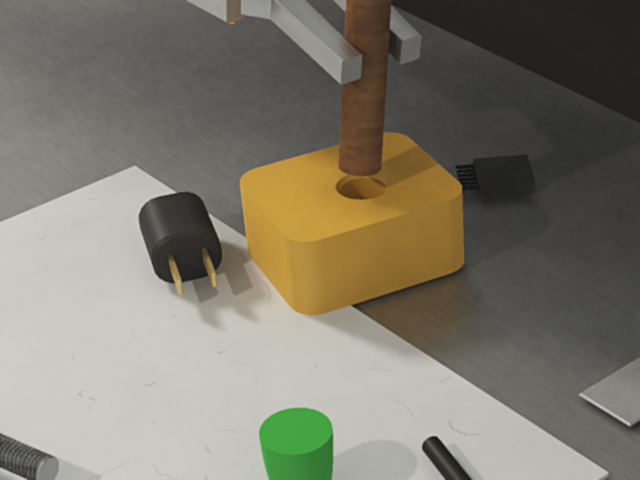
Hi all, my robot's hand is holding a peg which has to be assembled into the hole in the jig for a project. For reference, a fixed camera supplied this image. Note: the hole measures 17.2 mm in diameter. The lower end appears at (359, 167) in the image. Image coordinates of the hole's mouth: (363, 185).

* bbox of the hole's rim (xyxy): [340, 173, 386, 197]
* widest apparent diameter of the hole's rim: 47 px
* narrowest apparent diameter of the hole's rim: 23 px
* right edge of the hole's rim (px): (386, 183)
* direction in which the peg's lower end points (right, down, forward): [-0.04, 0.88, 0.47]
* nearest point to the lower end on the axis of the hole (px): (362, 166)
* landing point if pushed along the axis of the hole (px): (361, 186)
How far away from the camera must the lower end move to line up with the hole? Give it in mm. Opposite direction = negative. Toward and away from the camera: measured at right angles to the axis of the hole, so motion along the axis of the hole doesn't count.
0.6
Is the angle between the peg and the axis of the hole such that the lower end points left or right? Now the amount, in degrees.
left, 6°
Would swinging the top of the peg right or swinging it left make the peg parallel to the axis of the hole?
left
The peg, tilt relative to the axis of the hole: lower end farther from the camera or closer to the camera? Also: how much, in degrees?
closer, 4°
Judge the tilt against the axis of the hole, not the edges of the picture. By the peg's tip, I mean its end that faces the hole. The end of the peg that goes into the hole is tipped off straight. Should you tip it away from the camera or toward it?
away
